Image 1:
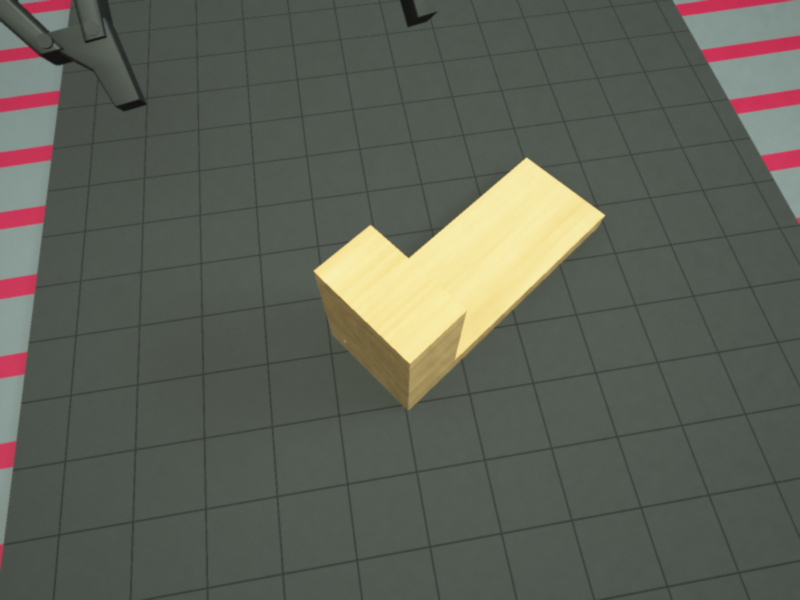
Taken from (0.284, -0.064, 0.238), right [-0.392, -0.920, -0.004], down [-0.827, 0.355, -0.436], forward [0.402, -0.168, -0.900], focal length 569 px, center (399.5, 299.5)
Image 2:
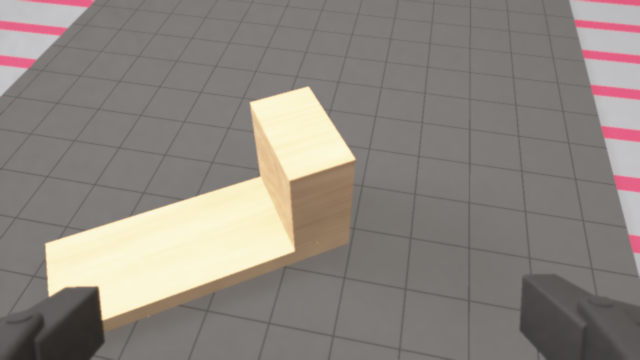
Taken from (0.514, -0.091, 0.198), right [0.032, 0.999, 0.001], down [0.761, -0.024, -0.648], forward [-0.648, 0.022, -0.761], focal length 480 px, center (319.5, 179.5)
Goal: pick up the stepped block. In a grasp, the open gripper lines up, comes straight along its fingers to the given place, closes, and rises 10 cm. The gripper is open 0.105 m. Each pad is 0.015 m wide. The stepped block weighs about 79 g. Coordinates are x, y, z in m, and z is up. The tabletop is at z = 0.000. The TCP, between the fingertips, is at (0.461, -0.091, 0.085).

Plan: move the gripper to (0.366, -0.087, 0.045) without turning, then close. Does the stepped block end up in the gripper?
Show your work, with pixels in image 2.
Open fingertips: (198, 150) and (435, 145)
Their height above the table: 0.045 m
Way in: clear.
The fingers overlap it by 0.031 m from their tips.
Width at the pads: 0.038 m
Once gripped, the pads press on it head-on.
Weight: about 79 g
Center of mass: (251, 206)
The pads can hold that.
Answer: Yes

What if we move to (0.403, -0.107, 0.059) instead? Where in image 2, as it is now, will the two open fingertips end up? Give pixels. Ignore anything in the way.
(123, 200) and (408, 194)

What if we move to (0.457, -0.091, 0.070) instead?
(124, 325) and (499, 315)
